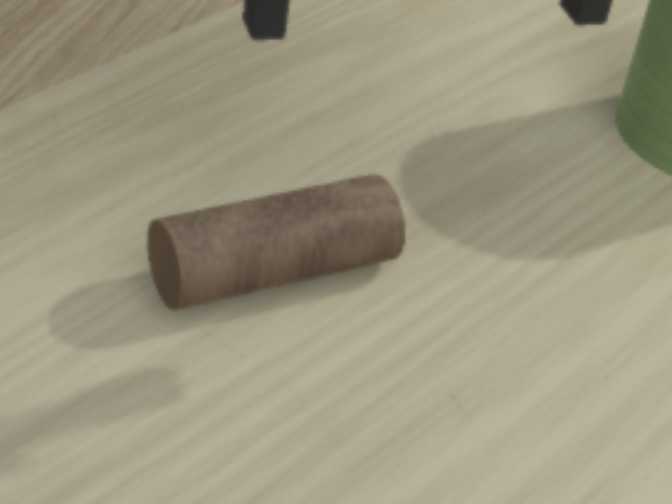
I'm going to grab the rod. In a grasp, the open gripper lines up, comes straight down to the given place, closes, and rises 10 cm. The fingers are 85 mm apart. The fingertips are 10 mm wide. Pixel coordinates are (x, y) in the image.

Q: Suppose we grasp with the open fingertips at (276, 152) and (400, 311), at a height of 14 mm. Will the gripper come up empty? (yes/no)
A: no
